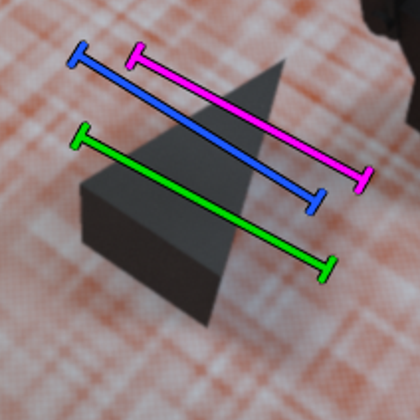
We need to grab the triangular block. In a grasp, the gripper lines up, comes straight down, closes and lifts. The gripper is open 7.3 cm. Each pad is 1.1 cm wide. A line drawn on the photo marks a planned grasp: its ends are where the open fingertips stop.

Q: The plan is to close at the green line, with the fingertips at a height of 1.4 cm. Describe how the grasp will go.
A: It's held firmly, and lifts cleanly.
